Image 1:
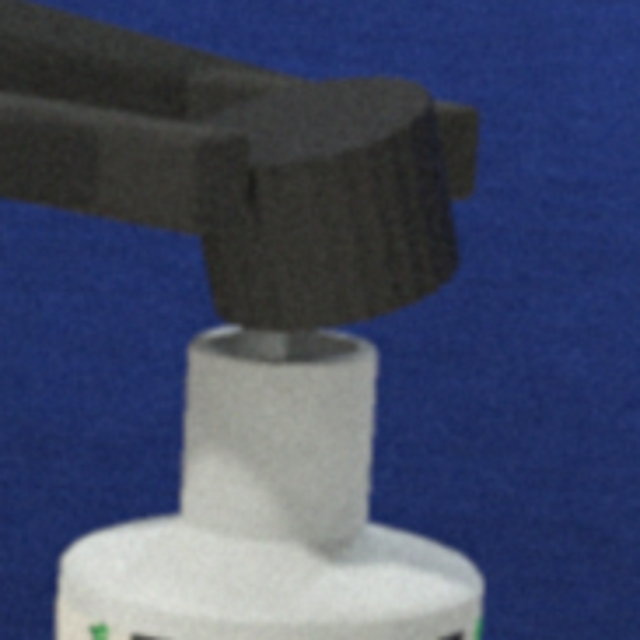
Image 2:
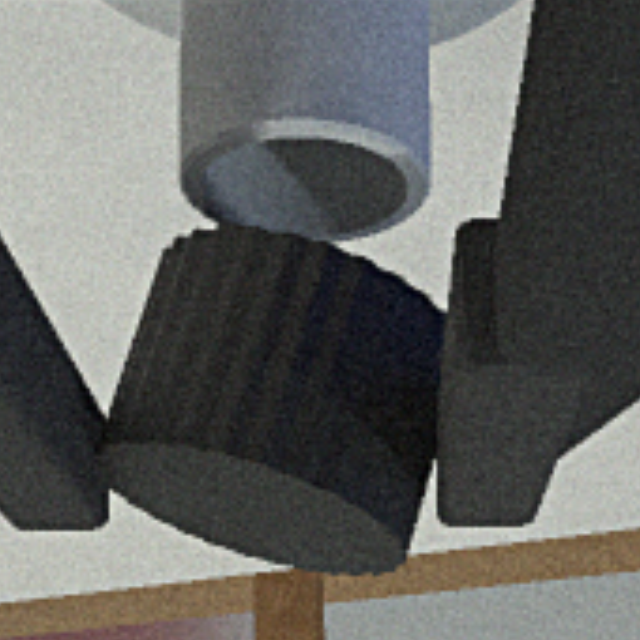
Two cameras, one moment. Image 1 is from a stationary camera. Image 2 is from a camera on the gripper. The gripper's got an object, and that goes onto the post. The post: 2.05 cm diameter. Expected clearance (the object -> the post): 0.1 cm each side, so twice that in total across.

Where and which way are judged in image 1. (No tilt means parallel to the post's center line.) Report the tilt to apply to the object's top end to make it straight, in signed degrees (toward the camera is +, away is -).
-10.0°
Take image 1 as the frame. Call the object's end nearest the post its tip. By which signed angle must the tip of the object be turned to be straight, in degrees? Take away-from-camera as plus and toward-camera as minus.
-10.0°
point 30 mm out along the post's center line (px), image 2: (306, 550)
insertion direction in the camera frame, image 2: [-0.01, -0.99, 0.13]
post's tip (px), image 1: (283, 344)
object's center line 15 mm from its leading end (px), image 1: (311, 152)
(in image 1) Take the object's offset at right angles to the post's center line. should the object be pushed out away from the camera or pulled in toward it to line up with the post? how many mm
pushed out away from the camera, 5 mm
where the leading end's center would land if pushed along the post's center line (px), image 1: (332, 354)
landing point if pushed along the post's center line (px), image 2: (312, 230)
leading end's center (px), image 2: (312, 315)
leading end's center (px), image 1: (336, 284)
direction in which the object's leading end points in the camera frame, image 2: [0.27, -0.94, 0.19]
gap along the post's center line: 8 mm
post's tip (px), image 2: (305, 190)
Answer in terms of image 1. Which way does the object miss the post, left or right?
right
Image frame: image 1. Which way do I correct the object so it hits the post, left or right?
left
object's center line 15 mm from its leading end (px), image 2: (262, 475)
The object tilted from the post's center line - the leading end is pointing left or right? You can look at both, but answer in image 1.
right
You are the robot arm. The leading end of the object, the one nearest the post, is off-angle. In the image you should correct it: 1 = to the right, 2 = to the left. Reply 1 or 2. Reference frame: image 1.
2
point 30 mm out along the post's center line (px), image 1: (297, 68)
